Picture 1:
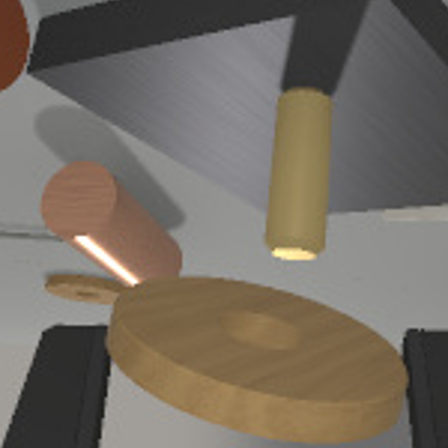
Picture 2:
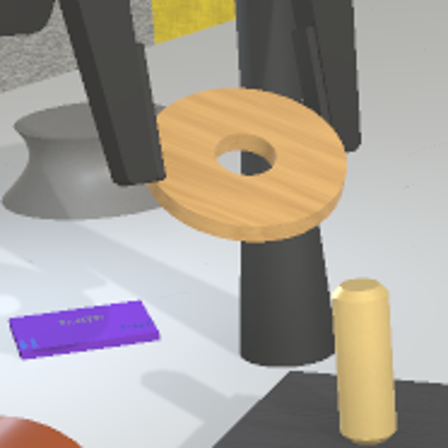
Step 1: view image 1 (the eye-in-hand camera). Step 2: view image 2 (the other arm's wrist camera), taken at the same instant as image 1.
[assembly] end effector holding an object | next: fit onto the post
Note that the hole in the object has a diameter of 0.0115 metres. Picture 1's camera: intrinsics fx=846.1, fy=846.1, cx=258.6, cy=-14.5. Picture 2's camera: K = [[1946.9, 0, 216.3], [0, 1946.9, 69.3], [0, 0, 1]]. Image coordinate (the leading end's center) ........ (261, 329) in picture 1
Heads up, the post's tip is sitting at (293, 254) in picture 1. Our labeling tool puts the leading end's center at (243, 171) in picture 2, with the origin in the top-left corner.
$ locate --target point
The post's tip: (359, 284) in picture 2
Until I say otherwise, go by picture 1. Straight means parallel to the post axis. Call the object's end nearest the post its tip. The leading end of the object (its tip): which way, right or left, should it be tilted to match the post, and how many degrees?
Left, 8°
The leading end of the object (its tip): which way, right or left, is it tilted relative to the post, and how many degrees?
Right, 8°
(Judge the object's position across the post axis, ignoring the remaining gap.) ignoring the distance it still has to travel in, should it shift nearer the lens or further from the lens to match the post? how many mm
further from the lens, 28 mm
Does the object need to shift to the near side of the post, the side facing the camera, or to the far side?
far
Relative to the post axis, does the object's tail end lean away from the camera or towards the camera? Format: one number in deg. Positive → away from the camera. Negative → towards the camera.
+28
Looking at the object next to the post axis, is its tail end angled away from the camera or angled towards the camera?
Away
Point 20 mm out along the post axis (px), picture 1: (284, 387)
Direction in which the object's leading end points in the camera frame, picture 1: [0.22, -0.98, 0.05]
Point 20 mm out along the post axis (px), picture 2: (353, 176)
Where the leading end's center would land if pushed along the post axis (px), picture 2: (249, 256)
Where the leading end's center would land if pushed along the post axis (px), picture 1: (272, 200)
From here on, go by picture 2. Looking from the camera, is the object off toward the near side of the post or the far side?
Far side
